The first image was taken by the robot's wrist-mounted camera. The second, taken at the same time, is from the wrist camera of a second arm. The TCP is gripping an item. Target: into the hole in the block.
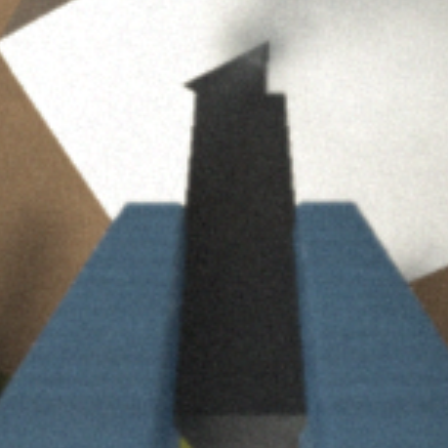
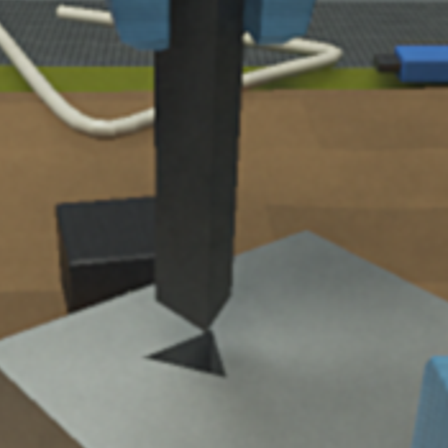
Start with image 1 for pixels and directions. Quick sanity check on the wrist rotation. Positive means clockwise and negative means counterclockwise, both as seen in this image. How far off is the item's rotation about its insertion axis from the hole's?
28°
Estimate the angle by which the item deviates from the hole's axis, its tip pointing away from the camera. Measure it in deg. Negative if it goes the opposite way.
0
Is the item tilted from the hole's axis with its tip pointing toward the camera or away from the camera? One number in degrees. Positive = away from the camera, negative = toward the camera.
0
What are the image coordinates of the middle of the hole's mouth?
[237, 86]
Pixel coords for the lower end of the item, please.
[240, 115]
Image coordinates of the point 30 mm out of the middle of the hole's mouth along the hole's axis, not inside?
[237, 177]
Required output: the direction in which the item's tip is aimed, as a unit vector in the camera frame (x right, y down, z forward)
[0.00, -0.53, 0.85]
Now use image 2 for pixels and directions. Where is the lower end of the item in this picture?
[197, 309]
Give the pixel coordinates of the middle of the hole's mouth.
[193, 354]
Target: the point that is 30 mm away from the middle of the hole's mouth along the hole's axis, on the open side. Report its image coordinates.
[197, 188]
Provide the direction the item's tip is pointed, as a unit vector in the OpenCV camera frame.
[0.00, 0.80, 0.60]
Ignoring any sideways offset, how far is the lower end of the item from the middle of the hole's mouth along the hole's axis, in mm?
9.3 mm
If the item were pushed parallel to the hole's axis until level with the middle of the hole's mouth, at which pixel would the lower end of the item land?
[196, 356]
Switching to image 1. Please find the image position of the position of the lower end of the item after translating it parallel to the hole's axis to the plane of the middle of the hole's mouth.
[240, 91]
